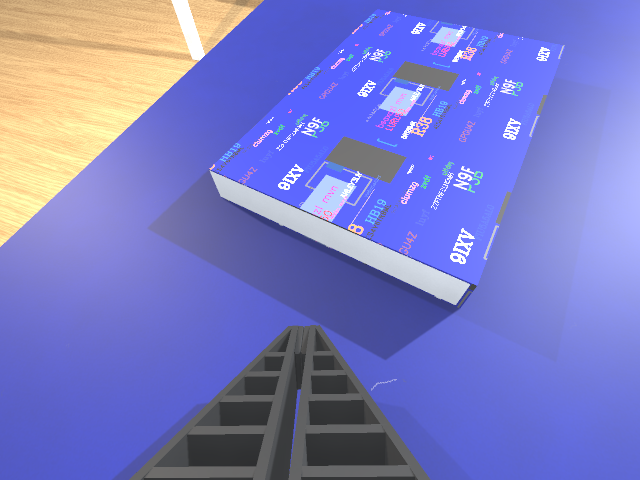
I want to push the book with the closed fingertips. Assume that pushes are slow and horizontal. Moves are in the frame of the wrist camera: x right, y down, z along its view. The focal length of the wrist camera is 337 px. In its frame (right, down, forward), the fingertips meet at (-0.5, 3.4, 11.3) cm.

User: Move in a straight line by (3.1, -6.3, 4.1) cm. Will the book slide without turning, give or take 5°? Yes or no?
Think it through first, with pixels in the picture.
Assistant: The push goes from (305, 342) to (375, 177).
In the picture, it goes mostly up.
The center of mass is at (406, 115). Projected to the push's height, it's at (408, 107).
The push's line passes through the center of mass.
Pushing up, through the center of mass, slides it with almost no turn.
Answer: Yes

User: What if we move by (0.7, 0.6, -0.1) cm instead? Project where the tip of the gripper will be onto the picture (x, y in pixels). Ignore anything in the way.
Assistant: (326, 363)

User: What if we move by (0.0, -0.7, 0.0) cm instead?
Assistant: (305, 323)
